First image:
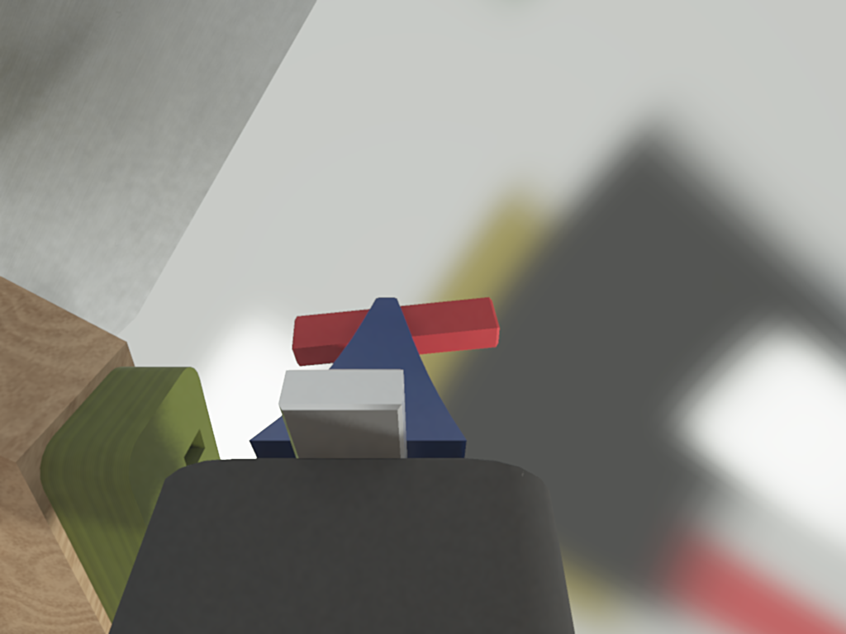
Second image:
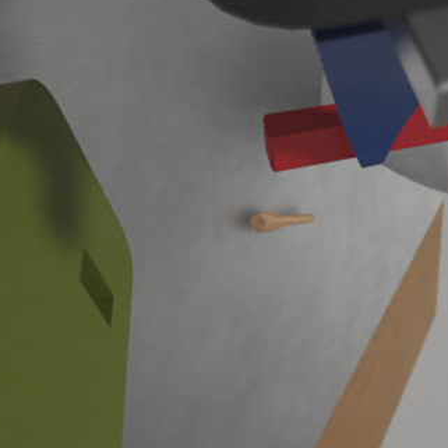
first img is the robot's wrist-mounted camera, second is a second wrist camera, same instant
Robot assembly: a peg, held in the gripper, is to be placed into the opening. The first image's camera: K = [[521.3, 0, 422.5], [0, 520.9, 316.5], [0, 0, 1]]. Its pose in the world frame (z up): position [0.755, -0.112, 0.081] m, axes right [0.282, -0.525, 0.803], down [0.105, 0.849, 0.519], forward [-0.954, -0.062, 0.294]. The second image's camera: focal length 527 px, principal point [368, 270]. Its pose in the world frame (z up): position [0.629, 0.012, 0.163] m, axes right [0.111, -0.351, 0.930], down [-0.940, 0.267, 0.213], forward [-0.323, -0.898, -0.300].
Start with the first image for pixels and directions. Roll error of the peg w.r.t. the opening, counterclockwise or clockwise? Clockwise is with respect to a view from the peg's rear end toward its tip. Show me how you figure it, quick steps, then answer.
Across its tip, its midline runs from [294, 356] to [296, 327]
Matched to the opening, that would run from [292, 351] to [297, 331]
So it's rolled about 16° counterclockwise
So: counterclockwise

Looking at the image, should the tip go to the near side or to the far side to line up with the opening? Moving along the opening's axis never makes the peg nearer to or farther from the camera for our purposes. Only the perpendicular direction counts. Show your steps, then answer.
The first image: tip at [295, 341], opening at [195, 452]
The second image: tip at [266, 144], opening at [97, 288]
Let g be the gap along the axis, d the offset away from the first image's camera, and s the offset downward in the first image
s ≈ -30.7 mm
In the first image it looks 21.6 mm out along the axis: 0.92 g + 0.39 d + 0.04 s = 21.6
In the second image it looks -23.7 mm across the axis (down is positive): 1.0 d + 0.04 s = -23.7
Solving: g = 34.3 mm, d = -22.5 mm
So: far side

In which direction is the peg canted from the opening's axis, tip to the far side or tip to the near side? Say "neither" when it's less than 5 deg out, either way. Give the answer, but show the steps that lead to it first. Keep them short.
Tip at [295, 341]
50 mm back along its center line: [482, 322]
If it were straight, that would be at [484, 341]
The difference has a component of 0.6 px to the far side
At about 0.65 px/mm, that's 0.6 / 0.65 = 0.9 mm
Its rear end leans asin(0.9 / 50) = 1° that way, so its tip points to the near side
So: neither

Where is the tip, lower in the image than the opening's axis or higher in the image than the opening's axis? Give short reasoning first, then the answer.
Tip at [295, 341], opening at [195, 452]
Gap along the axis ≈ 34.2 mm
Pushed straight in, it lands at [166, 341]
Its miss has a component of 110.8 px toward the top of the picture
Scale that way ≈ 3.61 px/mm
Offset = 110.8 / 3.61 = 30.7 mm
So: higher

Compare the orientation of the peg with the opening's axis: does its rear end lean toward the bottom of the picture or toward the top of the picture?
up

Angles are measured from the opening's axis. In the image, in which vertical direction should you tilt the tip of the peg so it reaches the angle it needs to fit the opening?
Up
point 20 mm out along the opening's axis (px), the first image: [262, 452]
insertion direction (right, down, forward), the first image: [-1.00, 0.00, 0.00]
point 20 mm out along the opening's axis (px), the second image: [214, 261]
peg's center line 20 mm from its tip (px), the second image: [348, 130]
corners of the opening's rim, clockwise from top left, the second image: [84, 247], [114, 295], [110, 328], [78, 279]
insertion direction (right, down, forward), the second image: [-0.96, 0.23, -0.14]
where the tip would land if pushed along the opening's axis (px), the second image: [116, 175]
